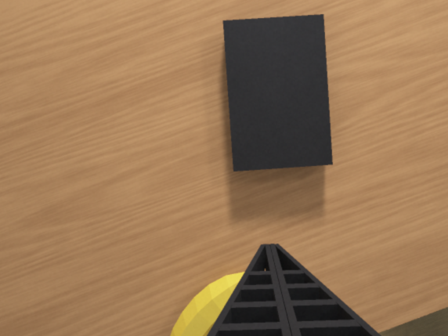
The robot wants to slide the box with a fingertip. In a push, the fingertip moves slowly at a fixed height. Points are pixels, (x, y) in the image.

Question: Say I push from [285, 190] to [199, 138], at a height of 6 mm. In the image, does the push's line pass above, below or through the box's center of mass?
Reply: Below it

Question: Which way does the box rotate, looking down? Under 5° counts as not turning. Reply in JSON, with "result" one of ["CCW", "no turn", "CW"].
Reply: {"result": "CW"}
